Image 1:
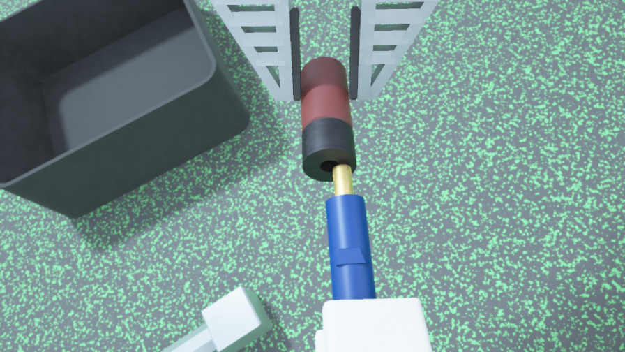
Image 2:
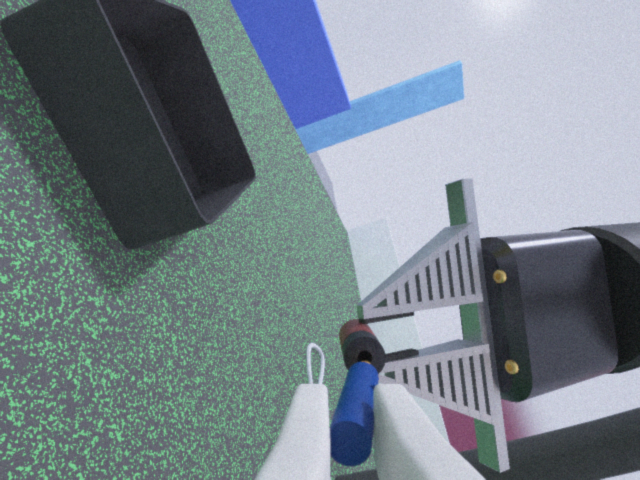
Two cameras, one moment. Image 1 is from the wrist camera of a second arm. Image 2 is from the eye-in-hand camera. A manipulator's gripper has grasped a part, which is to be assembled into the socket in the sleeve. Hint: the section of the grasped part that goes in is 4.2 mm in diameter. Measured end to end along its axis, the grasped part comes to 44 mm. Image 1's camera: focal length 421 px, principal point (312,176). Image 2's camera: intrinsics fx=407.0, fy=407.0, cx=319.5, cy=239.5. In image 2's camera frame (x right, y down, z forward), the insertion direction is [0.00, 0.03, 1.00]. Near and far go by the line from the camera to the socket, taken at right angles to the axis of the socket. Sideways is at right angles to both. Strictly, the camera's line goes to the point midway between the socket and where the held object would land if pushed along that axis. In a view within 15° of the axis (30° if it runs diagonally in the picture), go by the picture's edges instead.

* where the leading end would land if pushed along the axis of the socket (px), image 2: (364,367)

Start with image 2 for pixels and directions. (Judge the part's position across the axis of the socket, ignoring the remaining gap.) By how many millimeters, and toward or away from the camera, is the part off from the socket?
2.6 mm away from the camera.
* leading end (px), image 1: (341,168)
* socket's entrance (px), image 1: (329,166)
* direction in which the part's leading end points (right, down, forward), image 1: [-0.06, -0.90, 0.44]
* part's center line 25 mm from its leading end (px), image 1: (352,277)

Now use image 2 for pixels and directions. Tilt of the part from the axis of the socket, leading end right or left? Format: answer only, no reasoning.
right

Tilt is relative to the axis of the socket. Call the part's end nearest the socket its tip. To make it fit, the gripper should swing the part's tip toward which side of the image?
Left
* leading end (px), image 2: (364,367)
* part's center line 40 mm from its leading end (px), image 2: (351,432)
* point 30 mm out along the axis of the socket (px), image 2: (379,393)
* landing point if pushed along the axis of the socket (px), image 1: (341,166)
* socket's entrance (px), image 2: (364,357)
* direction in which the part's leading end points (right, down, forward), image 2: [0.18, -0.01, 0.98]

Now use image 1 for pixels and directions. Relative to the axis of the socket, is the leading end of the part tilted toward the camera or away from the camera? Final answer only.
toward
